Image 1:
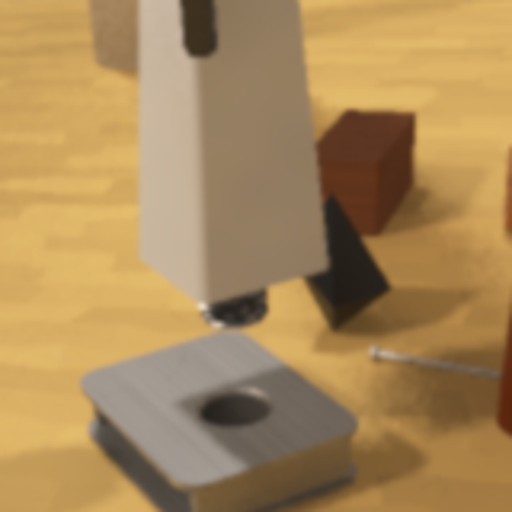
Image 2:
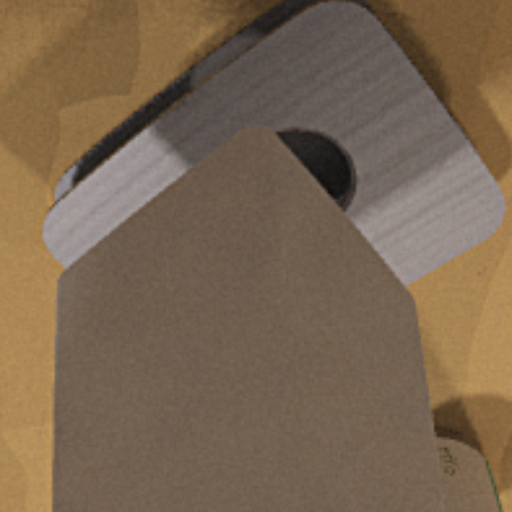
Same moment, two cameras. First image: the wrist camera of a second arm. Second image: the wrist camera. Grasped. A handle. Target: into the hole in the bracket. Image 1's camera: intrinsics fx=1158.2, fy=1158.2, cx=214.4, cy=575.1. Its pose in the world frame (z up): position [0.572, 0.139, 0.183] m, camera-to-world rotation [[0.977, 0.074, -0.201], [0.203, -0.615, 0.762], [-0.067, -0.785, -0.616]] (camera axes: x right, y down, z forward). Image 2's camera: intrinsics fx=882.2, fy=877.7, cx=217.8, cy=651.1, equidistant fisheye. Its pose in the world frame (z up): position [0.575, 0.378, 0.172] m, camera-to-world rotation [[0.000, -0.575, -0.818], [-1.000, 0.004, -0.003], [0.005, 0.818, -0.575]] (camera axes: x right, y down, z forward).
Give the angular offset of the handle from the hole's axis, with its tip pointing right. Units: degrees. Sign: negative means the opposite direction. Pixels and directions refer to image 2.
-0.7
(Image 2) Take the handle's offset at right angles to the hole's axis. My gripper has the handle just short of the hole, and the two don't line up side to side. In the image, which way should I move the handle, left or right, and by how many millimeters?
Right, 9.1 mm
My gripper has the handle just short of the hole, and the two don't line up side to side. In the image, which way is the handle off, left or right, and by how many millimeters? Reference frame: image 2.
Left, 9.1 mm
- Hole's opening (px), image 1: [234, 406]
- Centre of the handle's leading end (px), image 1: [234, 314]
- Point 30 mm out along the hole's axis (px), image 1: [226, 283]
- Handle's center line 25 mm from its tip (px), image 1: [228, 206]
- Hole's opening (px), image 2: [295, 182]
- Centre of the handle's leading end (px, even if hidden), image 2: [235, 243]
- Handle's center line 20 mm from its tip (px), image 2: [241, 323]
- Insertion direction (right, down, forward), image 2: [-0.01, -0.82, 0.57]
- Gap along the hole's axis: 18.5 mm
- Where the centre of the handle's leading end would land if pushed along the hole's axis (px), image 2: [233, 185]
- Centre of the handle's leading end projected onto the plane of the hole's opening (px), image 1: [238, 387]
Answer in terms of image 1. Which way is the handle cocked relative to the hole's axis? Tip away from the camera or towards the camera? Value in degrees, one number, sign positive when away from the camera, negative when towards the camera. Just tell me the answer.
+0.8
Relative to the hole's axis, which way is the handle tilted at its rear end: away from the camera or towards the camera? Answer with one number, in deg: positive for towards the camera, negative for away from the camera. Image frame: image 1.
+0.8
